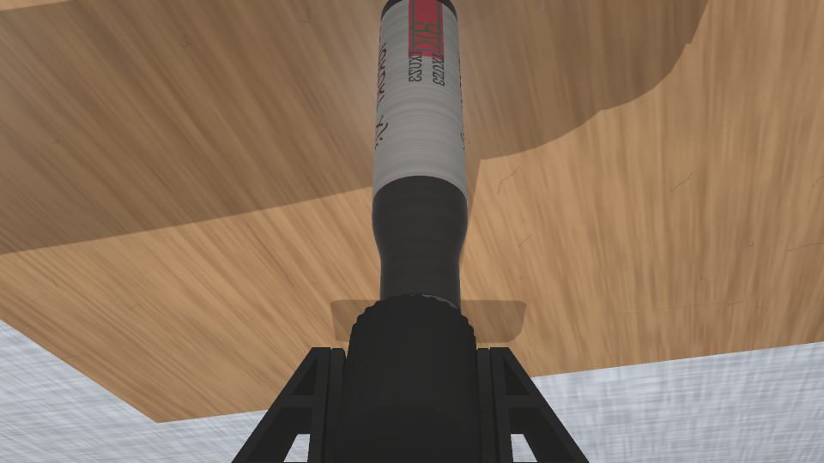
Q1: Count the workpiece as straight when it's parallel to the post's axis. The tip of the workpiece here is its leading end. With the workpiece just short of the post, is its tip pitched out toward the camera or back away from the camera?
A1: Back away from the camera
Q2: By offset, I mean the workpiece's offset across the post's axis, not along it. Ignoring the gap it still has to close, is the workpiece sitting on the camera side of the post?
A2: Yes
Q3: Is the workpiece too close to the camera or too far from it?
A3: Too close
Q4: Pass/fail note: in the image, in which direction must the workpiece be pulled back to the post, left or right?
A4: Right
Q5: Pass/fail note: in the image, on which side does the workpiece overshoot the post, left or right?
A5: Left
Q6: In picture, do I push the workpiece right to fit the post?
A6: Yes
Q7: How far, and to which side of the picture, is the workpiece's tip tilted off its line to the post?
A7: 2° to the right
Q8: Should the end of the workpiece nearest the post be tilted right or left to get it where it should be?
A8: left
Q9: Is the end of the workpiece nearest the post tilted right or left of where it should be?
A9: right
